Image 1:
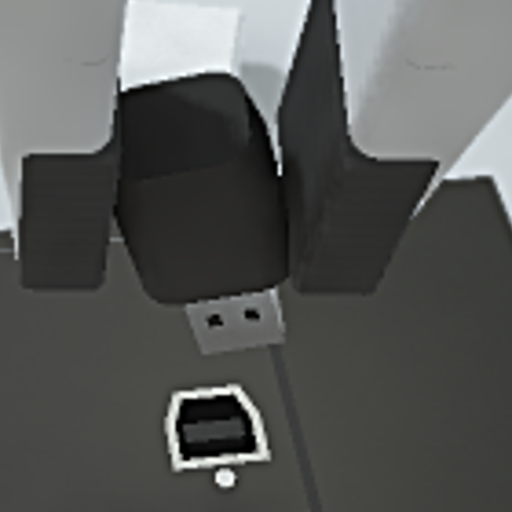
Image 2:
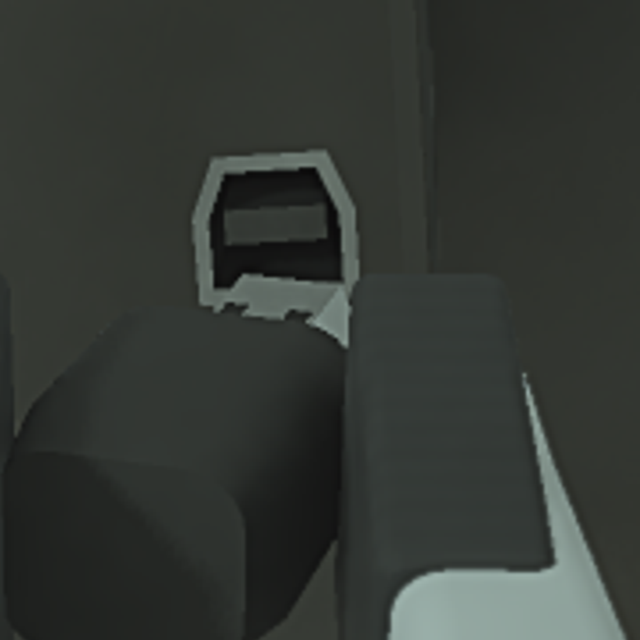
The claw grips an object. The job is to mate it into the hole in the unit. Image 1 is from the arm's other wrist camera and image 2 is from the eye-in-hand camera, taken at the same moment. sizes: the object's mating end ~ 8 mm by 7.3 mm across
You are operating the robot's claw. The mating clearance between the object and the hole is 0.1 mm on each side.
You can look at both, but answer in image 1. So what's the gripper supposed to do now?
Swing the object's tail end 13° to the right and 4° further from the camera, pivoting on its tip. Twist it 6° anticlockwise, as seen from its tail end. Shift the object 2.0 mm to the left. Then guide it straight in.

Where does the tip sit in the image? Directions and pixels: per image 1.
(240, 318)

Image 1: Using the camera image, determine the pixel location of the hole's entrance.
(213, 426)

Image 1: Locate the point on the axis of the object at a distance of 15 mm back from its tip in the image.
(210, 228)

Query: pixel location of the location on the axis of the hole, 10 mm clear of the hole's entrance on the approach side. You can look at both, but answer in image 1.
(216, 373)

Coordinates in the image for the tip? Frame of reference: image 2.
(292, 340)

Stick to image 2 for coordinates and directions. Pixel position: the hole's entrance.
(274, 228)

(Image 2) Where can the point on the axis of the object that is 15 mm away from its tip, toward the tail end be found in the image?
(213, 442)

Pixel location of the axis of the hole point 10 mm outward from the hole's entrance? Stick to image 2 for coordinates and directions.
(266, 277)

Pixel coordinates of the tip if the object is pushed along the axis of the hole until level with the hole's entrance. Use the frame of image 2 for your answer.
(305, 236)

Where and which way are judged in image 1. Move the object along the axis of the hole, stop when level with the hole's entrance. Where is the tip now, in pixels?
(232, 429)

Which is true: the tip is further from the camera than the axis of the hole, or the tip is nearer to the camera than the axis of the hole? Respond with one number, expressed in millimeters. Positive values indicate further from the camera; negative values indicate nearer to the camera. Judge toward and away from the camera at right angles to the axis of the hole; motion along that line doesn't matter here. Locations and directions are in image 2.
0.2

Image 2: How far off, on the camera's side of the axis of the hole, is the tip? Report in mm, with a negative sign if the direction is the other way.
-0.2
